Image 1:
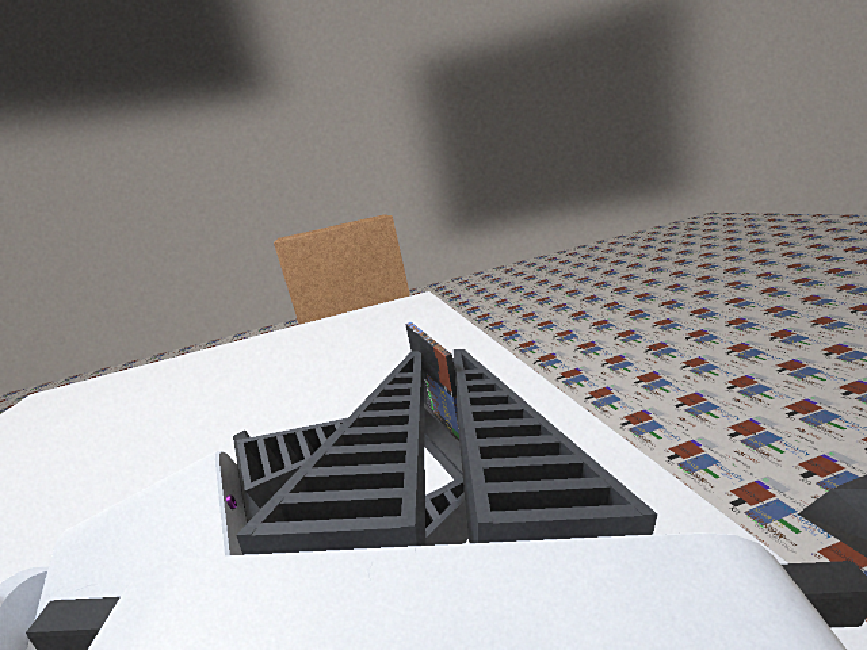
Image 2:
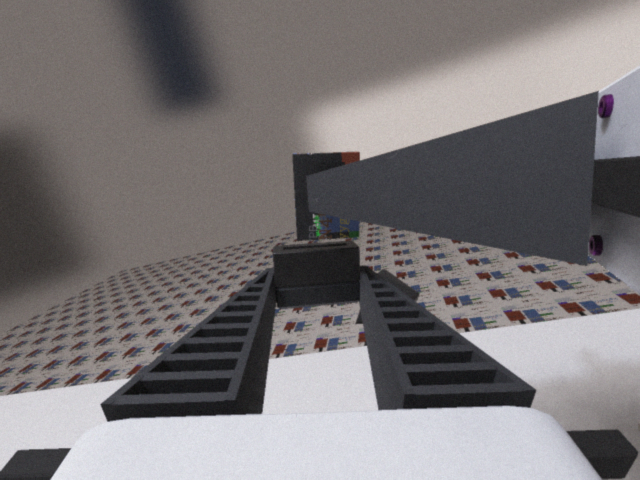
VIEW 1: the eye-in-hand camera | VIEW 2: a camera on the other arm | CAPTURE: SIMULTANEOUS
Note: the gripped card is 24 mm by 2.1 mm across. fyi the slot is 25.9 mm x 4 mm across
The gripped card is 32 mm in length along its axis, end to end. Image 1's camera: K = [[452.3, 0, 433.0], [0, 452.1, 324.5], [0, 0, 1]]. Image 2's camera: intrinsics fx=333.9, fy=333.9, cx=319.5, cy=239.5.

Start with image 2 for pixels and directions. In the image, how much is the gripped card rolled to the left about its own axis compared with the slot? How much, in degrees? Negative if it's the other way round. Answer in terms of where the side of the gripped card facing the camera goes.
1.4

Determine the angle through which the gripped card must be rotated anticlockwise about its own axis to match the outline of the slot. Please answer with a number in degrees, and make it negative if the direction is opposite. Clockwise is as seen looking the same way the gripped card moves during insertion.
1.4

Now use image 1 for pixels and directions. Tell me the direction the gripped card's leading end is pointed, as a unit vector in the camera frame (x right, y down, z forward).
[0.15, 0.84, 0.51]

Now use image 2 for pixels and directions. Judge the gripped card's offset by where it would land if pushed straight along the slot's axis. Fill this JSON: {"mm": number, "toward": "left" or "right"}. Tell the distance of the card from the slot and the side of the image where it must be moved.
{"mm": 5, "toward": "left"}

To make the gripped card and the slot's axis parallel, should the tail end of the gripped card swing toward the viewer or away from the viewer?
away

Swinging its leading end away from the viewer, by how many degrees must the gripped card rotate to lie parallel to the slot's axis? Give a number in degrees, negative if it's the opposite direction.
-4.5

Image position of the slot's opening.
(315, 246)

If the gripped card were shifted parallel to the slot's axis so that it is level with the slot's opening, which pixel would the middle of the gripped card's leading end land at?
(328, 249)

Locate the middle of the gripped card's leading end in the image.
(328, 238)

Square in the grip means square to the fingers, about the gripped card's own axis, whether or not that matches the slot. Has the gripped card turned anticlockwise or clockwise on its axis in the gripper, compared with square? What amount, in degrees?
anticlockwise, 29.9 degrees

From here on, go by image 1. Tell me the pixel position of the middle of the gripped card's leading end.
(442, 417)

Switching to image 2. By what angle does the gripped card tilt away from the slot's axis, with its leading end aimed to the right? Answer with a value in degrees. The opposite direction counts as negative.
-0.6

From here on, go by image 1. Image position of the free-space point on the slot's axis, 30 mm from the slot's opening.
(446, 339)

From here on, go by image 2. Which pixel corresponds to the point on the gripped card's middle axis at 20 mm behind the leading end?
(326, 186)

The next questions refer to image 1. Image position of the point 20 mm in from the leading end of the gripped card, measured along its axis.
(433, 369)

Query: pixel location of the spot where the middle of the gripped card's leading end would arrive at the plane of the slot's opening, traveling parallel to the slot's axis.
(443, 428)

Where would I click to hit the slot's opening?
(452, 413)

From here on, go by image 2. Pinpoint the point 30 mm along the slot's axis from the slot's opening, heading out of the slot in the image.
(311, 170)

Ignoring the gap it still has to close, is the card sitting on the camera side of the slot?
Yes

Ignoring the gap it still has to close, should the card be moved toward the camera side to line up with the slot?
No

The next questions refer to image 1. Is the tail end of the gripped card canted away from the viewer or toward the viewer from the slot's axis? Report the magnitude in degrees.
toward, 2.4 degrees

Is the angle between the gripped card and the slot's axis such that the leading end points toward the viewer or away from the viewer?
away
